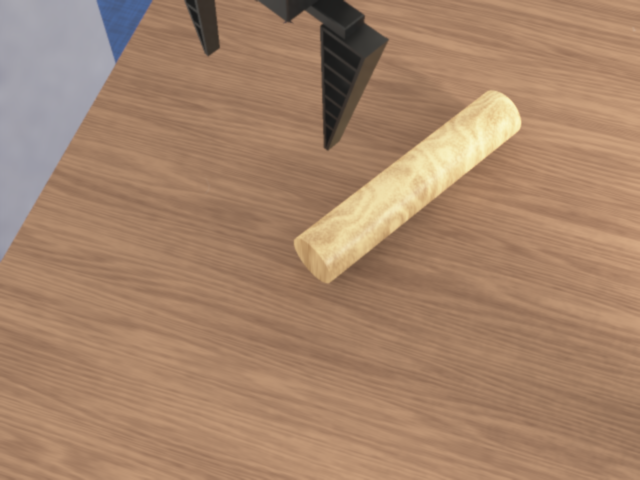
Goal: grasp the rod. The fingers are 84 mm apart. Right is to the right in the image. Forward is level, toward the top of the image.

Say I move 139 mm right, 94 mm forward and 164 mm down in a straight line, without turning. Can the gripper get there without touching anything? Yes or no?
No
